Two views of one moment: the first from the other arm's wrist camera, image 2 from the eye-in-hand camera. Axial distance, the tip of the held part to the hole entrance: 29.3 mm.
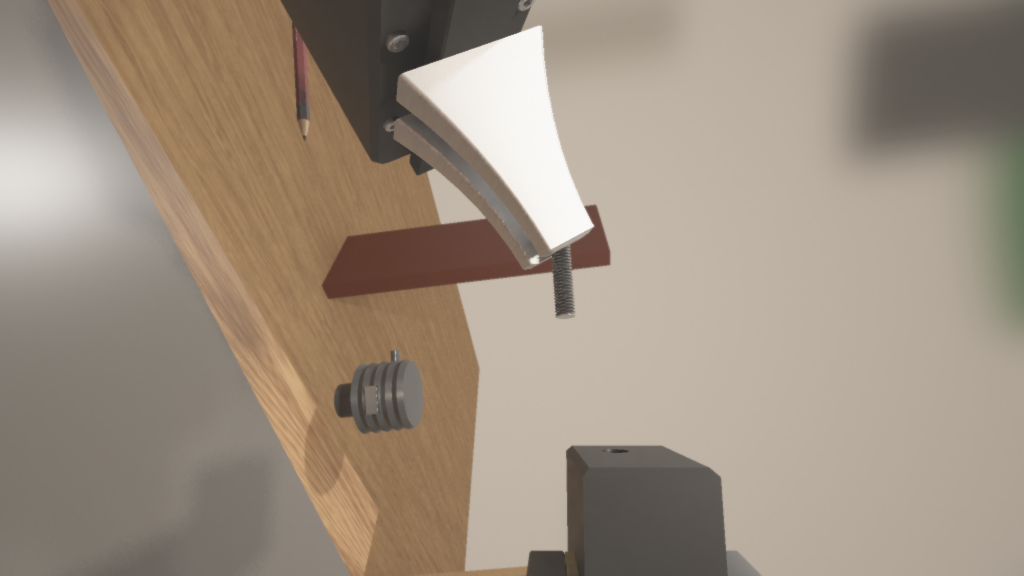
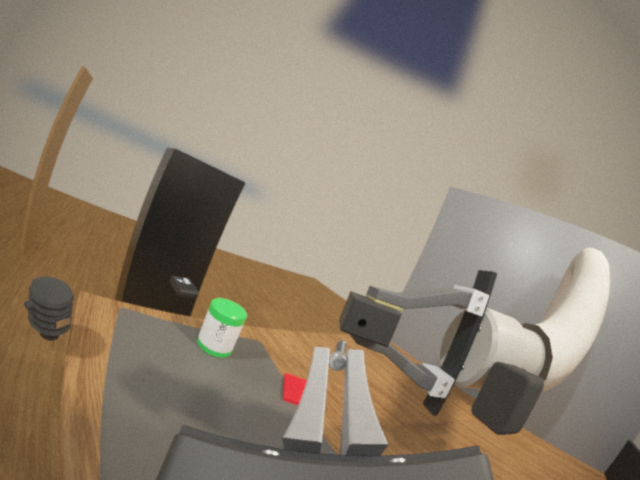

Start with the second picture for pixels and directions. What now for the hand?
Swing the held part's rear end 5° right, pivoting on its leading end. Shift the held part 1.3 cm right and 0.4 cm up in the image. Then slide it straight in.
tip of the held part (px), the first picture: (565, 317)
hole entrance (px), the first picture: (615, 450)
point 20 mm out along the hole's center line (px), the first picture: (611, 353)
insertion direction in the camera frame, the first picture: [0.00, 0.98, -0.18]
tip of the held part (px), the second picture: (341, 344)
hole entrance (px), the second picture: (362, 323)
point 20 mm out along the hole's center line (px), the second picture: (366, 331)
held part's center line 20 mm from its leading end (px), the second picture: (338, 358)
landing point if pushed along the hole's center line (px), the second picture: (340, 330)
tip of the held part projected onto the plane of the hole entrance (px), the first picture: (567, 444)
